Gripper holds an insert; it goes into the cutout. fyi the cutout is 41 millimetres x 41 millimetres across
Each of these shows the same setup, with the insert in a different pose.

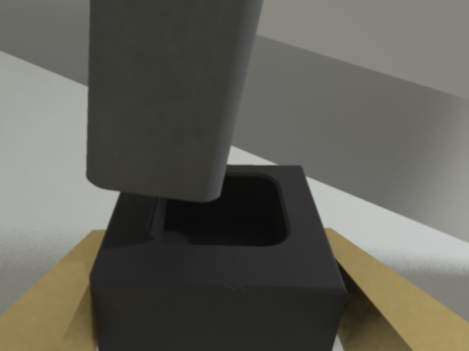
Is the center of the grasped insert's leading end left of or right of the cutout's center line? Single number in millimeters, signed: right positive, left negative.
-19.0
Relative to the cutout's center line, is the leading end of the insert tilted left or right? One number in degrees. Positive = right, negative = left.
-9
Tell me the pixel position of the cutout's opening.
x=217, y=203

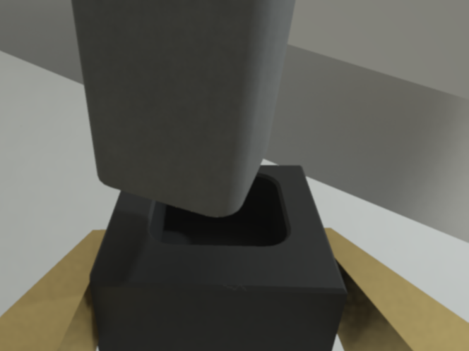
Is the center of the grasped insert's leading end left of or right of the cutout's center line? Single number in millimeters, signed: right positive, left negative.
-9.3
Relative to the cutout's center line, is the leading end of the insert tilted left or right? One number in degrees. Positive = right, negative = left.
-3
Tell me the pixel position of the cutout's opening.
x=217, y=203

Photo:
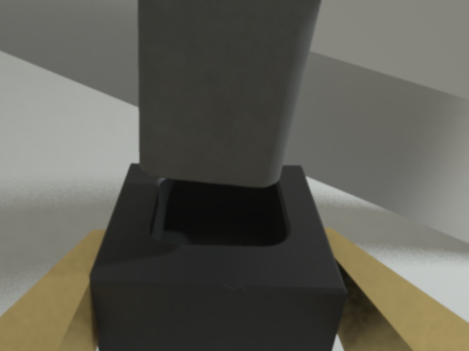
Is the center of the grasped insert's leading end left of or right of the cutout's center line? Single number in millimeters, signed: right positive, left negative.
-2.6
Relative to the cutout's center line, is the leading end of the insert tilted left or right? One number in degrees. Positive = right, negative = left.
-5
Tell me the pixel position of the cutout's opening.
x=217, y=203

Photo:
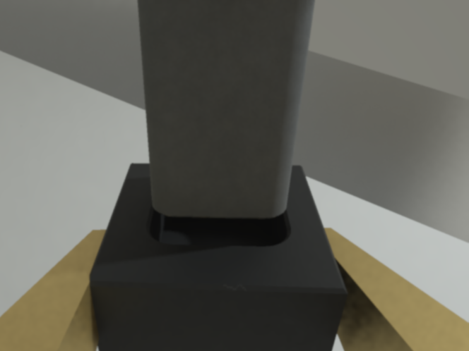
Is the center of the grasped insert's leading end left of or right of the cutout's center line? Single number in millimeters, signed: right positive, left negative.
0.0
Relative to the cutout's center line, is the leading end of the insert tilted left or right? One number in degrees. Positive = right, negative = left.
0
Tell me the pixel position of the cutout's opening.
x=217, y=203

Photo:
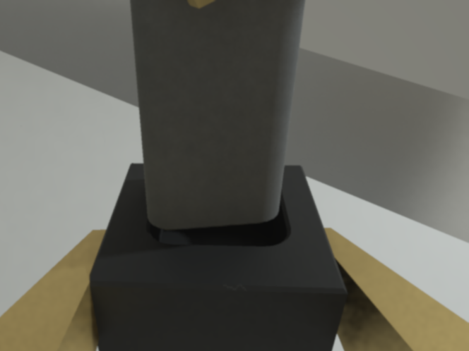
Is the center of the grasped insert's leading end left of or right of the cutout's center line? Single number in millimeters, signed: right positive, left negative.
-3.6
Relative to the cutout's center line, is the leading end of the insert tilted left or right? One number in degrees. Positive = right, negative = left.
0
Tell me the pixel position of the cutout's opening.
x=217, y=203

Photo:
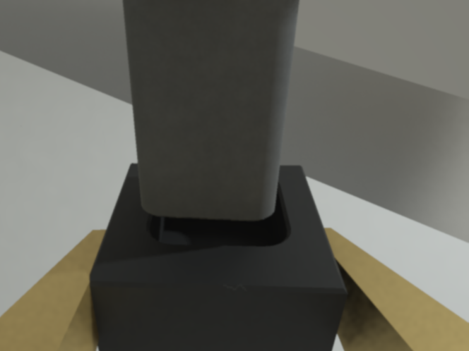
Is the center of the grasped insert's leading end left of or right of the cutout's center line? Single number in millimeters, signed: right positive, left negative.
-2.7
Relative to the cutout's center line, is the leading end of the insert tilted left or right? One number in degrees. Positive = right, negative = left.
0
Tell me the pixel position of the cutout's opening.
x=217, y=203

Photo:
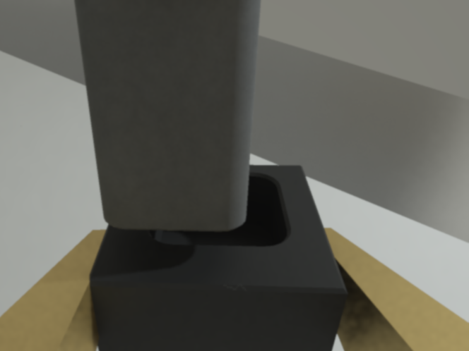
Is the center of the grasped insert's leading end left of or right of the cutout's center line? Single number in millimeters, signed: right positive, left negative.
-12.3
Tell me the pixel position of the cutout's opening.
x=217, y=203

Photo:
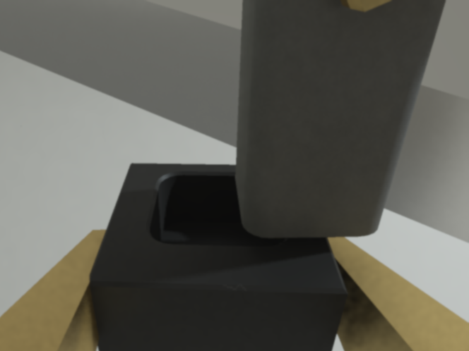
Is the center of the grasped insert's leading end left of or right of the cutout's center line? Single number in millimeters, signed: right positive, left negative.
+25.5
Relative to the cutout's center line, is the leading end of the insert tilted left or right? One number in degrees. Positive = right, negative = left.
+1
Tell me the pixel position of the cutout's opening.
x=217, y=203
